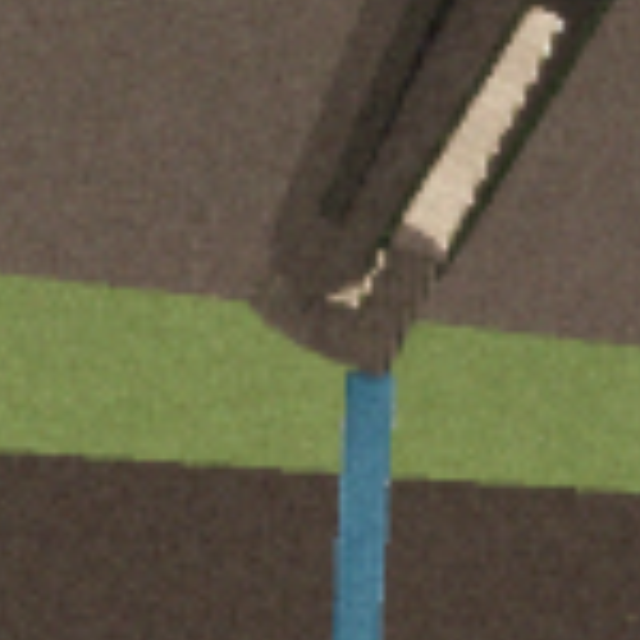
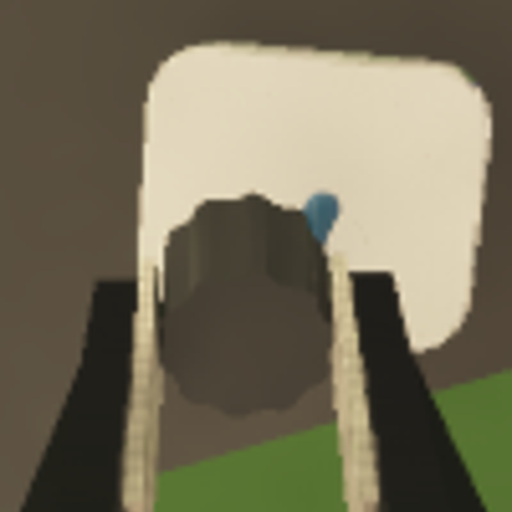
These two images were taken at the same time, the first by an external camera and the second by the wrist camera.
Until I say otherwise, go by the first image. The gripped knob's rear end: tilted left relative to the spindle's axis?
No
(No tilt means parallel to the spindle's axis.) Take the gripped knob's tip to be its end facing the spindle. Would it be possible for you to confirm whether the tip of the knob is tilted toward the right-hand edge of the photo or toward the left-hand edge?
It is tilted toward the left-hand edge.
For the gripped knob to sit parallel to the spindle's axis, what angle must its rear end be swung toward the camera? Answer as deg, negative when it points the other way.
-0.1
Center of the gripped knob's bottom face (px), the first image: (318, 337)
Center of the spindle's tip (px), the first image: (370, 374)
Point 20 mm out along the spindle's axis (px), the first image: (380, 194)
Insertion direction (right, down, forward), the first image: [-0.02, 0.97, 0.24]
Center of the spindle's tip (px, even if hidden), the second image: (267, 308)
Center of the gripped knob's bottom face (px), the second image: (244, 264)
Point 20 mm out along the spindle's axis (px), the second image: (239, 359)
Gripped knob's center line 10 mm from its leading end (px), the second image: (245, 320)
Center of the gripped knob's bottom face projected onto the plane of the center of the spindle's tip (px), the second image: (249, 257)
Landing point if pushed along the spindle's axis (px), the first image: (316, 370)
